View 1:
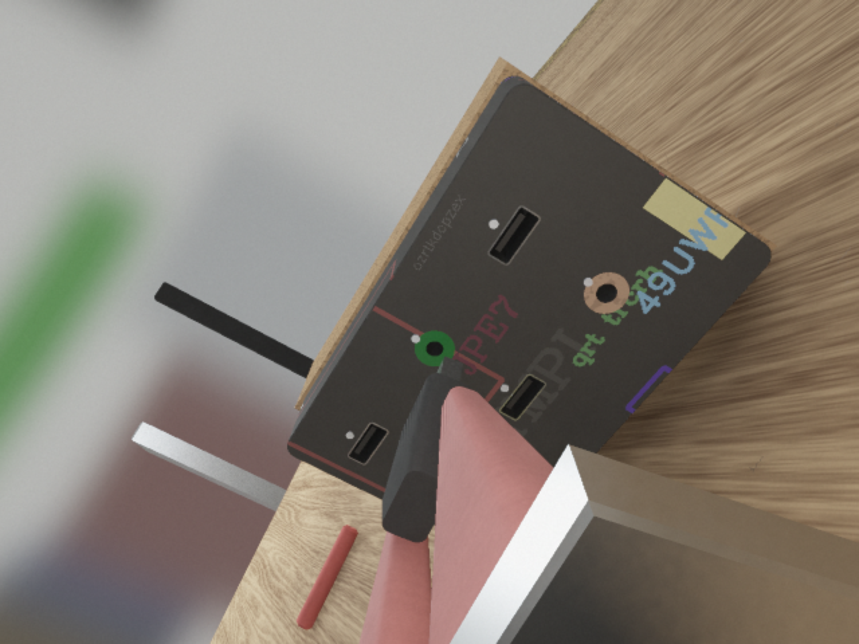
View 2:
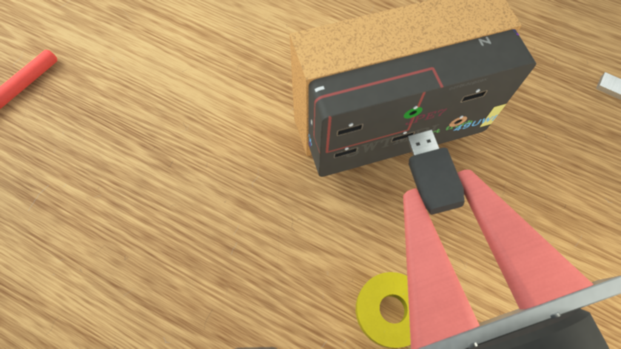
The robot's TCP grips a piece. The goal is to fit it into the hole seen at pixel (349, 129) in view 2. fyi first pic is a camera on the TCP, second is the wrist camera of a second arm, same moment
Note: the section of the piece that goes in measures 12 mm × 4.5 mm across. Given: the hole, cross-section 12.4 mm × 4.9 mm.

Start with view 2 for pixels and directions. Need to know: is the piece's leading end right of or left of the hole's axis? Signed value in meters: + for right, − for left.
0.0297
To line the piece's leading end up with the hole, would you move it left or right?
Left
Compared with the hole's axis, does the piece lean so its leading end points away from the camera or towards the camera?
Away
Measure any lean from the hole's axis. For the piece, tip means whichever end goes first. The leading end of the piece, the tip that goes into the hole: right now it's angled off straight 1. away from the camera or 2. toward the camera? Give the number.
1
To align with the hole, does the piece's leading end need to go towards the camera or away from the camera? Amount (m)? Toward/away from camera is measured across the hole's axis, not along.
Towards, 0.0135 m
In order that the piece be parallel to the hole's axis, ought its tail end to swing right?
Yes
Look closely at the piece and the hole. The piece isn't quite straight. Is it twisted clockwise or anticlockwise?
anticlockwise
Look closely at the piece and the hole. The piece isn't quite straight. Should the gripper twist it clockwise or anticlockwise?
clockwise
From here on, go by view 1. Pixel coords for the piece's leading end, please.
(444, 379)
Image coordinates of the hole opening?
(367, 443)
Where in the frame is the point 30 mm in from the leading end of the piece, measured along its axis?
(424, 469)
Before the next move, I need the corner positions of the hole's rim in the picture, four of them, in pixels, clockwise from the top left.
(371, 422), (388, 431), (364, 464), (348, 456)
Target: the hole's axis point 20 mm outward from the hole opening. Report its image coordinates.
(357, 496)
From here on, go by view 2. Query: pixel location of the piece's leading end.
(419, 135)
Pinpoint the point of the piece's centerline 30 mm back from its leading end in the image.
(440, 189)
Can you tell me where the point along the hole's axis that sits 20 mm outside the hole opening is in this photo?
(363, 165)
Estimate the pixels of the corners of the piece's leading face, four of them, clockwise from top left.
(407, 136), (431, 129), (431, 134), (407, 140)
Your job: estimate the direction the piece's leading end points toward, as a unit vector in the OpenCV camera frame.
[-0.21, -0.87, 0.45]
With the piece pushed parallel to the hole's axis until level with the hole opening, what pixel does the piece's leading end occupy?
(410, 116)
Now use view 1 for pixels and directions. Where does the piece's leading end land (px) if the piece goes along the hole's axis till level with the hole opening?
(444, 356)
